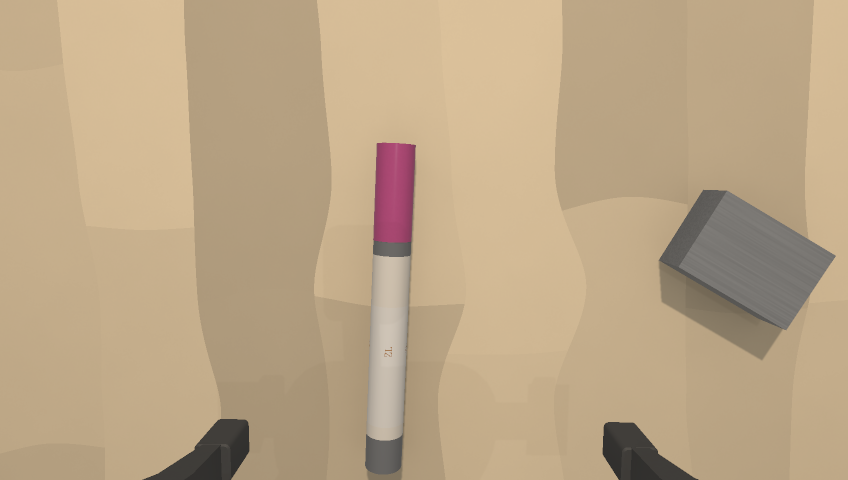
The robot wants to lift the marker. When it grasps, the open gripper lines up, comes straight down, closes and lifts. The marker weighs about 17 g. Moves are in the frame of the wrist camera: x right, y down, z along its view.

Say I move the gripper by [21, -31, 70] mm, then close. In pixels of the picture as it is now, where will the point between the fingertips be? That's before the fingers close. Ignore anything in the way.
[474, 305]

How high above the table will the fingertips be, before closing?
6 mm

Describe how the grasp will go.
It's held firmly, and lifts cleanly.
